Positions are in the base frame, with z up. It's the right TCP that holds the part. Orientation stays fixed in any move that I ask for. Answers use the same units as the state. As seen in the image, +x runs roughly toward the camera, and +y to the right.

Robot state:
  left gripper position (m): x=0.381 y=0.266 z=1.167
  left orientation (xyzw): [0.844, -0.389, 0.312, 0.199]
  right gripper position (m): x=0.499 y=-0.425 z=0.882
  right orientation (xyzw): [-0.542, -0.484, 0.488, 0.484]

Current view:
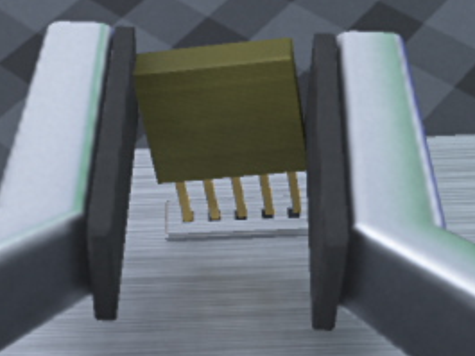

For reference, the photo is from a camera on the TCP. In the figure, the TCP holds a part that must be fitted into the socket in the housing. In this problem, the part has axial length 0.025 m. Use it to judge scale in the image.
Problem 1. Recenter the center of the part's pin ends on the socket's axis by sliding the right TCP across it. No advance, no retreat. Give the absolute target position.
x=0.496 y=-0.425 z=0.882
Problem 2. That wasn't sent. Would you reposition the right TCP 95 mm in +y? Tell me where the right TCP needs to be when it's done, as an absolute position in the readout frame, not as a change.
x=0.499 y=-0.330 z=0.882
